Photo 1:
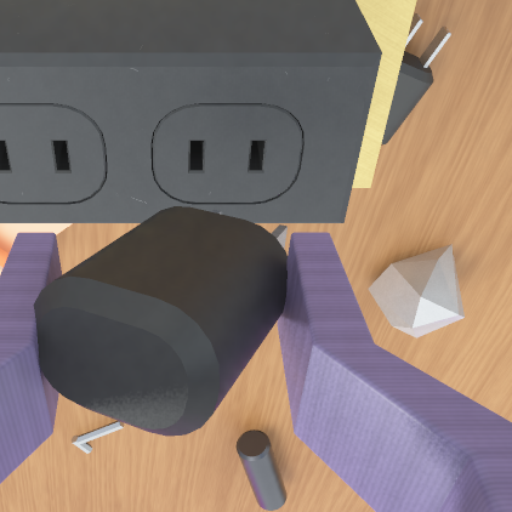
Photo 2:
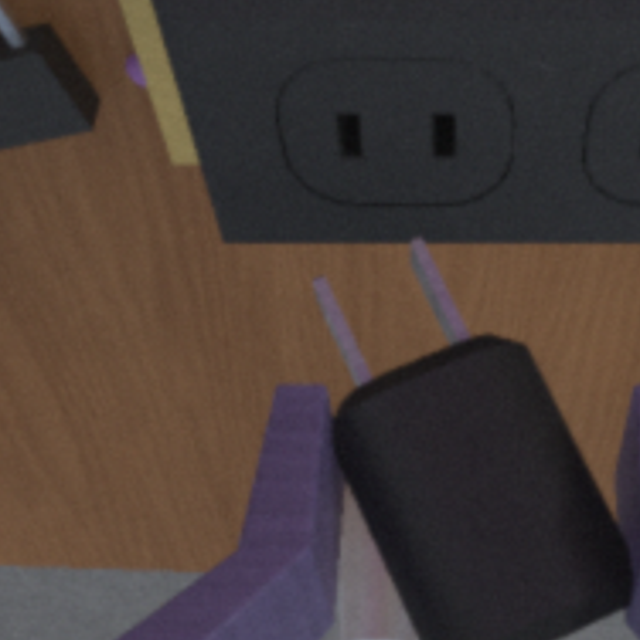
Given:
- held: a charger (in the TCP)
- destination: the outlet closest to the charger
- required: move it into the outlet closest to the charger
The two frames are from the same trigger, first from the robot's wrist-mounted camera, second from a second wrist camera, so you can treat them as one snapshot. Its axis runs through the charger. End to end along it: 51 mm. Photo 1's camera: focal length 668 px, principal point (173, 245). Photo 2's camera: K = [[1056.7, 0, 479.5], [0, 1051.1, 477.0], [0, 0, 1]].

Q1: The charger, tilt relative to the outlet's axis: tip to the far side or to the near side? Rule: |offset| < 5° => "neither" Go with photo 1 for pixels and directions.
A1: Far side
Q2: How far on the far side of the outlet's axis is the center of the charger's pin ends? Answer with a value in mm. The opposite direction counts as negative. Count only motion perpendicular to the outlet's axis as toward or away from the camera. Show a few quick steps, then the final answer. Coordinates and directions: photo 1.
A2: Photo 1: tip at (248, 232), outlet at (226, 157)
Photo 2: tip at (367, 267), outlet at (396, 137)
Let g be the gap along the axis, d the offset away from photo 1's camera, and s the offset to the right in photo 1
s ≈ 2.5 mm
In photo 1 it looks 14.2 mm out along the axis: 0.57 g + 0.82 d - 0.01 s = 14.2
In photo 2 it looks 15.5 mm out along the axis: 0.66 g - 0.72 d + 0.2 s = 15.5
Solving: g = 23.7 mm, d = 0.9 mm
Final answer: 0.9
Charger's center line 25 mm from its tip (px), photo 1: (194, 285)
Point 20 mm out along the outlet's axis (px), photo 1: (233, 217)
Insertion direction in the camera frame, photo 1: [0.00, -0.67, 0.74]
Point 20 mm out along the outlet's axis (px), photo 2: (390, 247)
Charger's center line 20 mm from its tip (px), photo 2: (435, 409)
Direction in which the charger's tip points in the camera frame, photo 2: [-0.43, -0.89, 0.16]
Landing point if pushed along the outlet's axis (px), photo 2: (376, 134)
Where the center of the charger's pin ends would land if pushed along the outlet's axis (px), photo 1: (239, 159)
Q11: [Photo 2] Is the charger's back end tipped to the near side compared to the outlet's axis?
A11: No
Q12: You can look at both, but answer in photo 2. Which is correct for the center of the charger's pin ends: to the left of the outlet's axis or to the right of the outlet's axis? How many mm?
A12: 2.7 mm left
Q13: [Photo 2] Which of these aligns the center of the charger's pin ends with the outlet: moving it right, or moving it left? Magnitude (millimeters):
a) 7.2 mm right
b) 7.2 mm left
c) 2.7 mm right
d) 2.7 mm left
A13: c
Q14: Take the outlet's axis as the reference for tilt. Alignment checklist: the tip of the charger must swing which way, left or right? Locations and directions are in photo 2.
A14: right
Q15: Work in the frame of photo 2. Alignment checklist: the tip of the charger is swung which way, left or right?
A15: left
